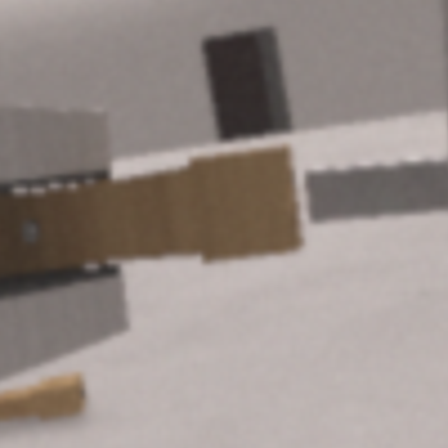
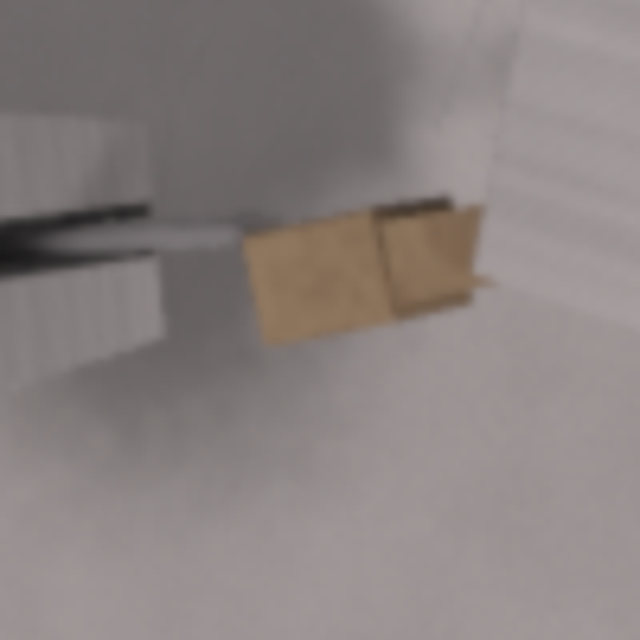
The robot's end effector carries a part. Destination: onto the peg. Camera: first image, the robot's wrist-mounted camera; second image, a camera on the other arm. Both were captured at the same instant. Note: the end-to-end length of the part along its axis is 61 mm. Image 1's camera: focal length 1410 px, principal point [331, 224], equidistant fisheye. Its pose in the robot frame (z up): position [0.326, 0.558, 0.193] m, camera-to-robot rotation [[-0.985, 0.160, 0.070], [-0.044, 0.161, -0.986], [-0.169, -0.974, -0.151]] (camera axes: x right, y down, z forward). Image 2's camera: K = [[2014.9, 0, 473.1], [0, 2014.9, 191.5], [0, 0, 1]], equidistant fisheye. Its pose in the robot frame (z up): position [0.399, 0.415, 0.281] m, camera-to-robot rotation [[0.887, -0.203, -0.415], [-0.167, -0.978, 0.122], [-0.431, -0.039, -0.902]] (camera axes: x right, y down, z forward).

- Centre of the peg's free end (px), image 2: [262, 229]
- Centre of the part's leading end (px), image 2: [294, 283]

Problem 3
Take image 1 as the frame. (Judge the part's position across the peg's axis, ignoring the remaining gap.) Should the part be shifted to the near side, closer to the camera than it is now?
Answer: Yes

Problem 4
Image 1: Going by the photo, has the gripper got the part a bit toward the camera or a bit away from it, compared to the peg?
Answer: A bit away from the camera, 3 mm.
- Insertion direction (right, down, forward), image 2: [-0.88, 0.05, 0.47]
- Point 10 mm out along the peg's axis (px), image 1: [204, 205]

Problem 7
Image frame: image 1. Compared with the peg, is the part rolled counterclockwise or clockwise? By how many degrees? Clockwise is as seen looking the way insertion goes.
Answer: 0°
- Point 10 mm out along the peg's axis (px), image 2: [403, 223]

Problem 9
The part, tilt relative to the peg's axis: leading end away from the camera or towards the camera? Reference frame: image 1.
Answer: Away

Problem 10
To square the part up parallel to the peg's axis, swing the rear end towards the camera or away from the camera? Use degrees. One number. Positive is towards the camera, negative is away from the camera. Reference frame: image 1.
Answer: -8
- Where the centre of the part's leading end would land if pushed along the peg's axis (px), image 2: [267, 284]
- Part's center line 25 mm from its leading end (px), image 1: [41, 229]
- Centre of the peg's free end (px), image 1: [307, 196]
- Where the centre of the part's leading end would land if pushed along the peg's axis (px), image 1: [315, 195]
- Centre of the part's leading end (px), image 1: [295, 197]
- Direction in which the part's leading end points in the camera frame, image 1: [0.99, -0.12, -0.08]
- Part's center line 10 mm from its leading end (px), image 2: [437, 254]

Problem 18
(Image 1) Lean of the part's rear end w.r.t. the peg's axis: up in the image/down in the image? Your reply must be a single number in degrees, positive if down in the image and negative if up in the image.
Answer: 2

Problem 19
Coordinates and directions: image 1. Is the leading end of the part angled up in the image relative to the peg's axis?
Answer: Yes
